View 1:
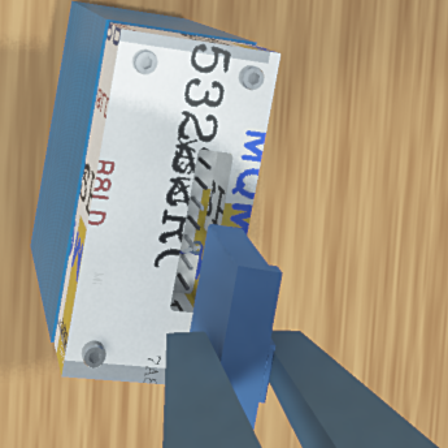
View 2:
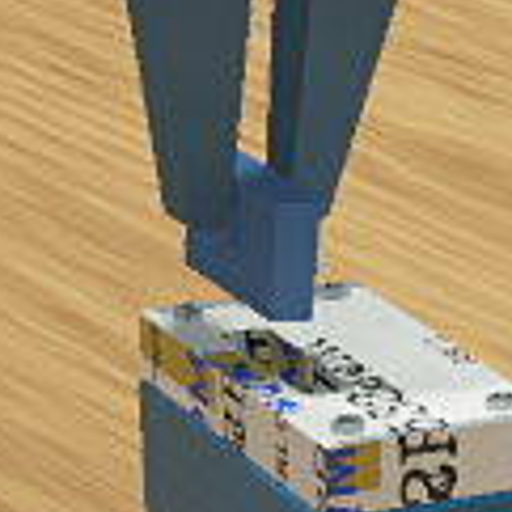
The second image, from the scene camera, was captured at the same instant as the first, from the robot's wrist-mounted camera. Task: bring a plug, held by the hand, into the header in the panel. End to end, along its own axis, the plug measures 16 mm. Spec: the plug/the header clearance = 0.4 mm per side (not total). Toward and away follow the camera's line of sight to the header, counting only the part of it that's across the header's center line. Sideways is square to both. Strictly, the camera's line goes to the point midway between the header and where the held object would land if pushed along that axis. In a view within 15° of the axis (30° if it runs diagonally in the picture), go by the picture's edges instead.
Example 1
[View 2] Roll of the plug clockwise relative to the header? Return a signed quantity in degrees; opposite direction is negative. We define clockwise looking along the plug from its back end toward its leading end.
0
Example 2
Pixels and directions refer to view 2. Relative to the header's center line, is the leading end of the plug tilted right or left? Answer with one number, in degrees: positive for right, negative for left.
-7
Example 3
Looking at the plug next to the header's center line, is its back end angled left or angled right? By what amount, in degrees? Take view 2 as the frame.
7 degrees right
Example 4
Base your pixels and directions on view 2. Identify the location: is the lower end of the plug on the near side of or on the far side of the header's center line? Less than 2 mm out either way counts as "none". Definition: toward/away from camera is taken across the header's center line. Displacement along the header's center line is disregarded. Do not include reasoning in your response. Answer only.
Far side
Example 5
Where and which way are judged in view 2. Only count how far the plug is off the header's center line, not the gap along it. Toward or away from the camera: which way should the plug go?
Toward the camera
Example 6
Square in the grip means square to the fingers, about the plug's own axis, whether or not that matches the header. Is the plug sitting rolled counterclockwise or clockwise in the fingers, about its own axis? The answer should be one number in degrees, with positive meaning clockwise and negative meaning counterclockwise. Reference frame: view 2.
11
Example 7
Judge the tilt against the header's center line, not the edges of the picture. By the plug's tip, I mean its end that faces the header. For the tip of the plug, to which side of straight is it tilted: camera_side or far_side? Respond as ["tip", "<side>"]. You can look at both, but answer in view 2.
["tip", "camera_side"]
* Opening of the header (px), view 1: [201, 232]
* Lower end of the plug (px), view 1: [210, 308]
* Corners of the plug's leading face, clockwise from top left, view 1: [208, 222], [243, 228], [213, 393], [178, 387]
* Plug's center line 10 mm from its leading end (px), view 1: [228, 344]
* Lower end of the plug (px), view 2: [246, 292]
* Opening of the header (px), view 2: [286, 360]
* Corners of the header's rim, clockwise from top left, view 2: [216, 333], [266, 326], [358, 389], [306, 397]
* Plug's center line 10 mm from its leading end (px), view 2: [252, 219]
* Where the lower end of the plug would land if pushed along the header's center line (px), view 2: [248, 340]
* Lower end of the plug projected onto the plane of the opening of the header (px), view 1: [196, 287]
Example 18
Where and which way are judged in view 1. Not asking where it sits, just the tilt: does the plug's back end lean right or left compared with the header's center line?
Left
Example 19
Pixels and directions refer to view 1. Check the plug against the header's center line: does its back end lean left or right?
Left
